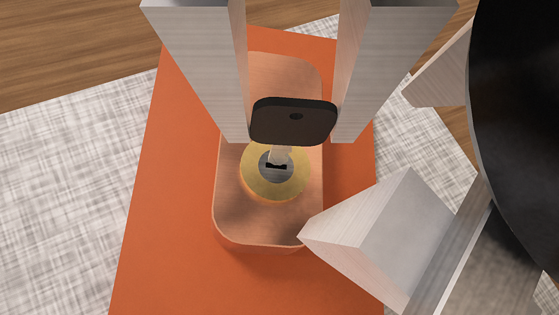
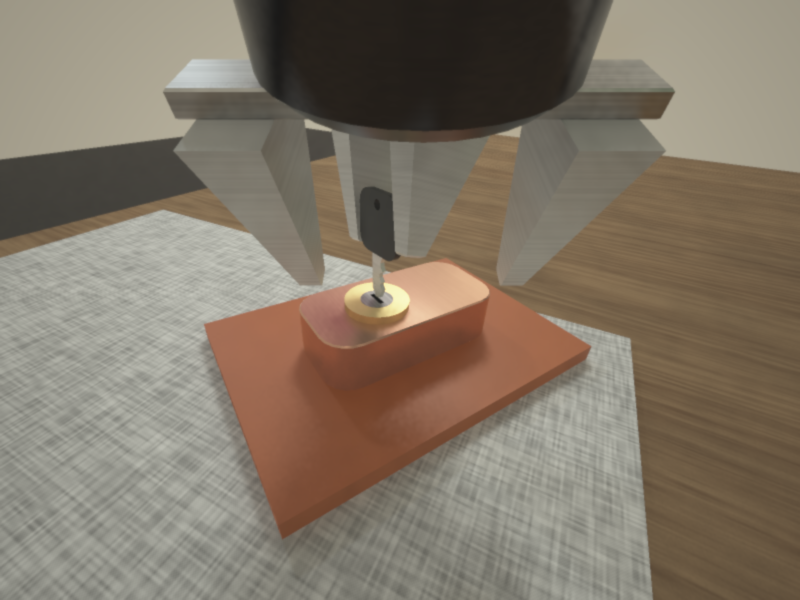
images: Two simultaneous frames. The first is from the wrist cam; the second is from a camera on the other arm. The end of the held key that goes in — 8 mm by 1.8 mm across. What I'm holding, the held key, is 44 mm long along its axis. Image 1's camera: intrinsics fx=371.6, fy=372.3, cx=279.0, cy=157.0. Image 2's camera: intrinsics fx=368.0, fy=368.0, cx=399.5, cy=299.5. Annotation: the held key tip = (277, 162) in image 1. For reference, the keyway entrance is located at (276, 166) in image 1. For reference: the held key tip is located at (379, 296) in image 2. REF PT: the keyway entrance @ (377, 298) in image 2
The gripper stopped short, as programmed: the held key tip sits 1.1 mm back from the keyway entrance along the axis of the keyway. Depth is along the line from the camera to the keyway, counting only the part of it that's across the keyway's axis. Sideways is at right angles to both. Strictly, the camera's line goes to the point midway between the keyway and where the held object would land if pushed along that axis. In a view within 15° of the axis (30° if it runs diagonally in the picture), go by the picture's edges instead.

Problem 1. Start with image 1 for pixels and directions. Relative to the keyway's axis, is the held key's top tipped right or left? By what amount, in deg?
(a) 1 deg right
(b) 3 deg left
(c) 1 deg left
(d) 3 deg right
b
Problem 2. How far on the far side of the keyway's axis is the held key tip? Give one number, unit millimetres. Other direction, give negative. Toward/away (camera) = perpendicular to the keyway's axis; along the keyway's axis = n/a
+0.9
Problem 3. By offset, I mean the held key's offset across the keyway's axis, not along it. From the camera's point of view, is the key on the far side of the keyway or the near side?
The far side
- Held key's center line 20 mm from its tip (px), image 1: (285, 140)
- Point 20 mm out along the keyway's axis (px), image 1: (286, 145)
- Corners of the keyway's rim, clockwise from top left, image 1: (265, 162), (286, 164), (286, 169), (265, 167)
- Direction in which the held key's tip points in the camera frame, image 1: [-0.14, 0.39, 0.91]
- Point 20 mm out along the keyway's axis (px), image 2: (377, 255)
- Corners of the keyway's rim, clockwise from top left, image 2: (369, 294), (374, 293), (384, 302), (379, 303)
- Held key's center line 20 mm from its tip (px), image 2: (379, 251)
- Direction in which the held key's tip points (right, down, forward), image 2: [-0.04, 0.87, 0.50]
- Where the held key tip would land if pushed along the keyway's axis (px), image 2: (379, 298)
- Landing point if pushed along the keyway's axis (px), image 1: (277, 164)
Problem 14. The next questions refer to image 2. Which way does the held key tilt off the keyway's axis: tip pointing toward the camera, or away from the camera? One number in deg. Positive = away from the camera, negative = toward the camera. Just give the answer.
-3
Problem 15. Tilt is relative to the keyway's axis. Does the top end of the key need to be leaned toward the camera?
Yes
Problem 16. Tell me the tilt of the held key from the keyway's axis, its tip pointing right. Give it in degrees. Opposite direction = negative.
0
